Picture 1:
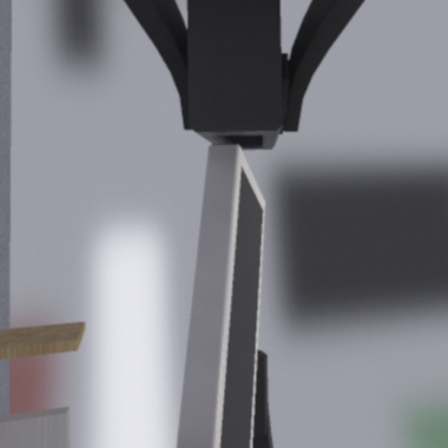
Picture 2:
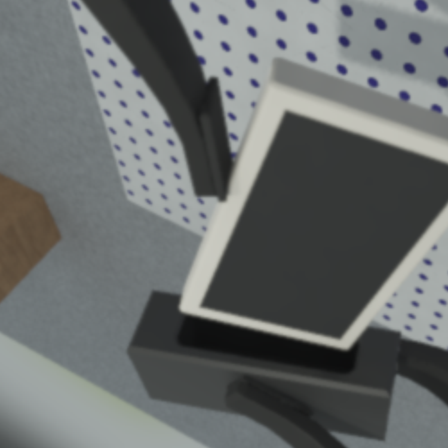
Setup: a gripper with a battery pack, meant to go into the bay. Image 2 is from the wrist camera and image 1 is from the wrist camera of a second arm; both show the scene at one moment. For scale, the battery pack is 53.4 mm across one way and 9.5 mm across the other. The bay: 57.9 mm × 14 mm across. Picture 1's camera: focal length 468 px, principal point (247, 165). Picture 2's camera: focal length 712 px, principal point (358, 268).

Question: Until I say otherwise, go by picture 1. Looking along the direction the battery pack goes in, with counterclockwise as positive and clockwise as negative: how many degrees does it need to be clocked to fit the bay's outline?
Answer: -9°

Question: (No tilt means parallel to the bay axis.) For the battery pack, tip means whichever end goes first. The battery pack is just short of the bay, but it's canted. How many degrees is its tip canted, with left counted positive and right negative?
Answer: -5°

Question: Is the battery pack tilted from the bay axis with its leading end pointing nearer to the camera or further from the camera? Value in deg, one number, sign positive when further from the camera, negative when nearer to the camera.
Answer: 21

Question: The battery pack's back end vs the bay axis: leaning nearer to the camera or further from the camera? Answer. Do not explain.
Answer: nearer

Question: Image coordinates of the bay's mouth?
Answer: (242, 143)

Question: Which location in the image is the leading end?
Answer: (240, 176)

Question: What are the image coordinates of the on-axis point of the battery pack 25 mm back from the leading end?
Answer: (235, 249)

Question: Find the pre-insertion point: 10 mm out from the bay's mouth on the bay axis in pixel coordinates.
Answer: (242, 172)

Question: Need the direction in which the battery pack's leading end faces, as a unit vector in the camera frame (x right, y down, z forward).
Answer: [0.07, -0.92, 0.38]

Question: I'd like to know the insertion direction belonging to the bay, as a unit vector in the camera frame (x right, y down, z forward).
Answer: [-0.02, -1.00, 0.03]

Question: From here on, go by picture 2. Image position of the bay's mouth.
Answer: (268, 339)

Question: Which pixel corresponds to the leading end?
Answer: (268, 318)

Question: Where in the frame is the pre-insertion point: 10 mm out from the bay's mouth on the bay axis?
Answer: (265, 322)

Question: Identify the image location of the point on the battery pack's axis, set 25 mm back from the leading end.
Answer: (294, 275)

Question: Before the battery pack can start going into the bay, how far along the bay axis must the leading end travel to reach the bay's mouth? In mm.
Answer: 11.5 mm

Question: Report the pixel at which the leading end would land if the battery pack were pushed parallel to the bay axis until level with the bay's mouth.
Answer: (271, 337)

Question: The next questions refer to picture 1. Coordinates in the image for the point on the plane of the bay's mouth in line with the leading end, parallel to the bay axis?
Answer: (240, 142)
